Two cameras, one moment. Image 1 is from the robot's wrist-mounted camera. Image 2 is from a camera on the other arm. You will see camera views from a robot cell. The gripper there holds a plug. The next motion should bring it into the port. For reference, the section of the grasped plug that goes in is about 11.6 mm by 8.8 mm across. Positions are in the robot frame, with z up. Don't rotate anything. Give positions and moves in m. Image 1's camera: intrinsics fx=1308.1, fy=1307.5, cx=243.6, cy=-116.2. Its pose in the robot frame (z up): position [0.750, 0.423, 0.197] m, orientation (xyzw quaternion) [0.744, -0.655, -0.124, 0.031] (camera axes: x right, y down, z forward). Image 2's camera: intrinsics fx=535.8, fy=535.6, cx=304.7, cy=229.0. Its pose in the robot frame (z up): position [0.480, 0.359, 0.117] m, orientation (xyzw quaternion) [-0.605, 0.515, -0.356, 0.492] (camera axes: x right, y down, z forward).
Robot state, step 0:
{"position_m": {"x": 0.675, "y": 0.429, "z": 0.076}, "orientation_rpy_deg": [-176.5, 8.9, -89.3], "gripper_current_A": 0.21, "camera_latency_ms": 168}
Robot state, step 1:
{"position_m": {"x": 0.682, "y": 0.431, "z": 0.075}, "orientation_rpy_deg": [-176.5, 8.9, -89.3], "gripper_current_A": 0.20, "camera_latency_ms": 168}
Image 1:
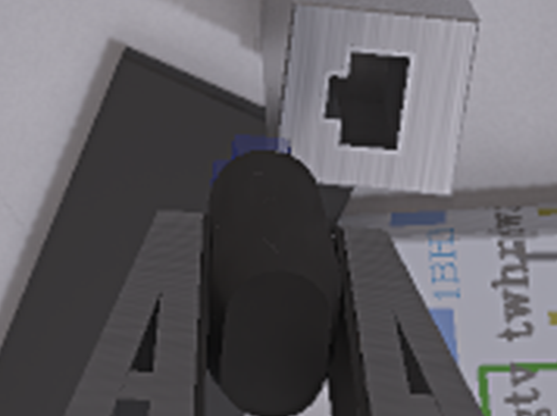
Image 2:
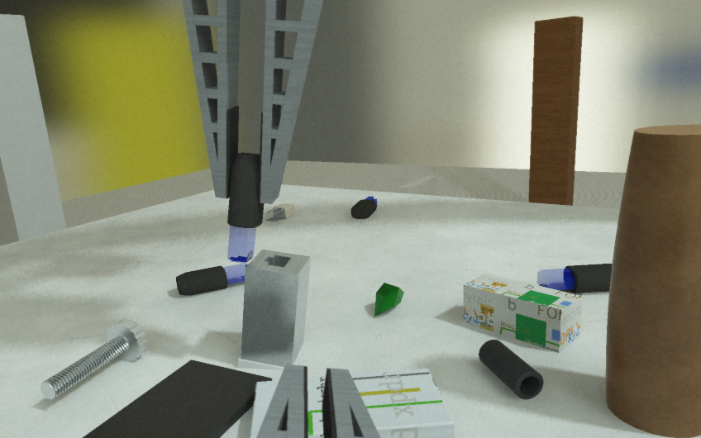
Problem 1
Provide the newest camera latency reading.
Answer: 168 ms
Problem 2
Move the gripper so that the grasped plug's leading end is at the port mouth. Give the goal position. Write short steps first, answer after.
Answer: Now at {"x": 0.682, "y": 0.431, "z": 0.075}
Move by {"x": 0.011, "y": -0.013, "z": -0.004}
x: 0.682 + 0.011 = 0.693
y: 0.431 - 0.013 = 0.418
z: 0.075 - 0.004 = 0.071
Answer: {"x": 0.693, "y": 0.418, "z": 0.071}
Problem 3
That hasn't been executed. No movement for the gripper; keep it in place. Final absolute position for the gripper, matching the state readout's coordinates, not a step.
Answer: {"x": 0.682, "y": 0.431, "z": 0.075}
